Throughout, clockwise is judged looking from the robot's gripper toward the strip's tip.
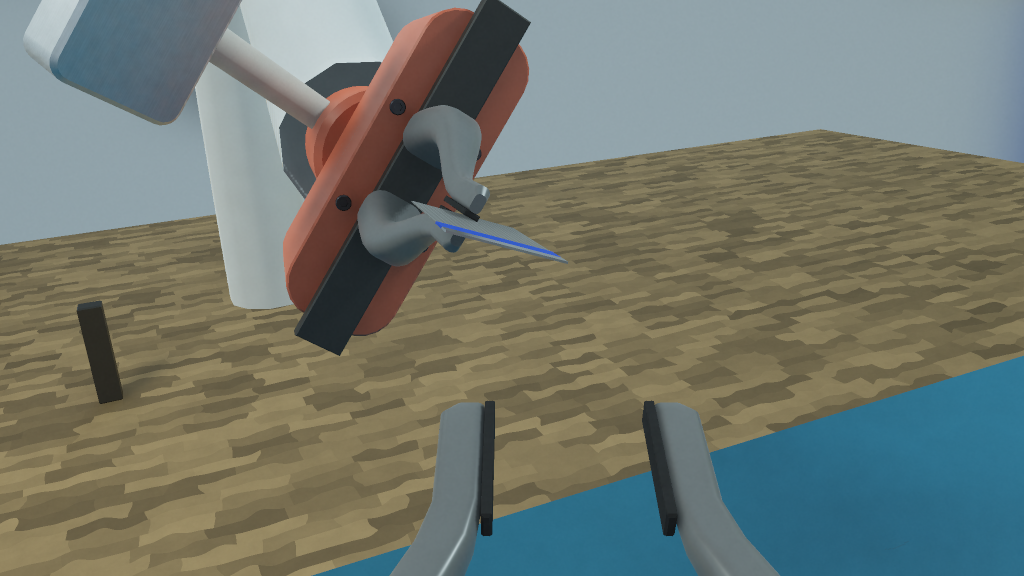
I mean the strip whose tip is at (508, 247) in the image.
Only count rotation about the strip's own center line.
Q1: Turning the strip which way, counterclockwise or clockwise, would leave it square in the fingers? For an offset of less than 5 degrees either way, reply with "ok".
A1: counterclockwise

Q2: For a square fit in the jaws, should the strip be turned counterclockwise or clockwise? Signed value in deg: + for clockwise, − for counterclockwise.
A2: -14
